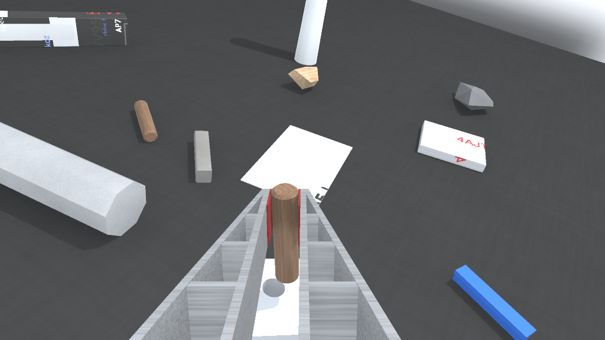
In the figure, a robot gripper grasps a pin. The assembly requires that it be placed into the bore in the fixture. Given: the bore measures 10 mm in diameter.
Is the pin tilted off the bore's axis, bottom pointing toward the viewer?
Yes
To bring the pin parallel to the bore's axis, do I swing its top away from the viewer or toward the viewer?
Toward
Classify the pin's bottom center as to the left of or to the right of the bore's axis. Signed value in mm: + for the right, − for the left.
5
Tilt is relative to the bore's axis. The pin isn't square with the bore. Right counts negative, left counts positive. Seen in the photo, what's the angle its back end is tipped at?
10°
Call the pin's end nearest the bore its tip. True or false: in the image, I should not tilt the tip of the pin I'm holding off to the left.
False
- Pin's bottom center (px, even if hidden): [287, 276]
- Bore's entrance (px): [273, 287]
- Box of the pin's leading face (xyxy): [278, 269, 296, 283]
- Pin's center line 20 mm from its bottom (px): [286, 240]
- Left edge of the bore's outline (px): [262, 285]
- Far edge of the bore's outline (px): [275, 278]
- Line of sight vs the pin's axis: 43 deg
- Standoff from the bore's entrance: 11 mm
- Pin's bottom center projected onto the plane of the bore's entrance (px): [283, 293]
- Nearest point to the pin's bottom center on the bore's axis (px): [277, 270]
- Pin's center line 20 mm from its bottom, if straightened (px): [295, 242]
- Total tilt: 10 deg
